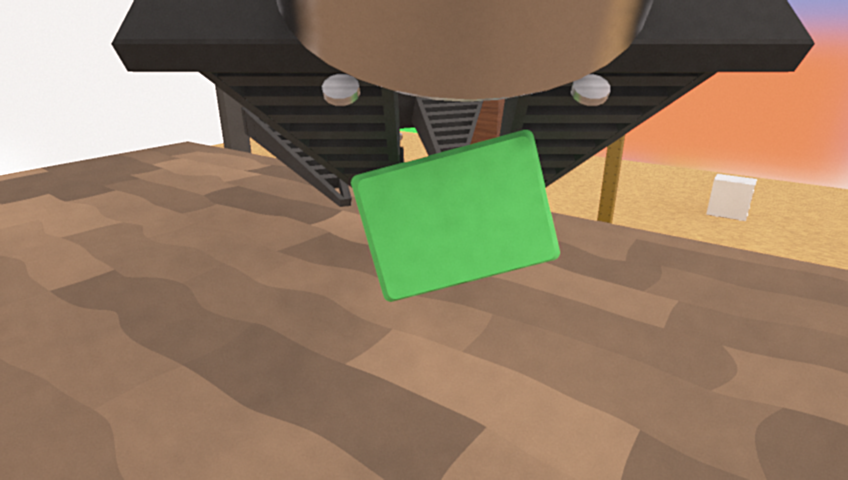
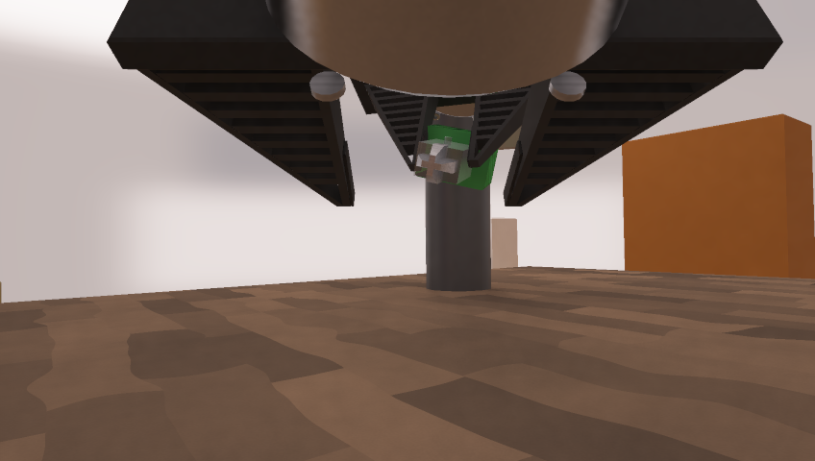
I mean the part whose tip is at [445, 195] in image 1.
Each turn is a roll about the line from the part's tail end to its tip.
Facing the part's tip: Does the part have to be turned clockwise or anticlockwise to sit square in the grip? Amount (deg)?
anticlockwise, 15 degrees
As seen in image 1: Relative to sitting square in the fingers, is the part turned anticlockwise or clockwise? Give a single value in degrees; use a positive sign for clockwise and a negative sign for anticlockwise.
-15
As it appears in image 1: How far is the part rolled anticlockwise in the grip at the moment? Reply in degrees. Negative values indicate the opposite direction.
+15
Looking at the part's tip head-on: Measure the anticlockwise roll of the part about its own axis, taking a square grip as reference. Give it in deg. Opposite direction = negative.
-15
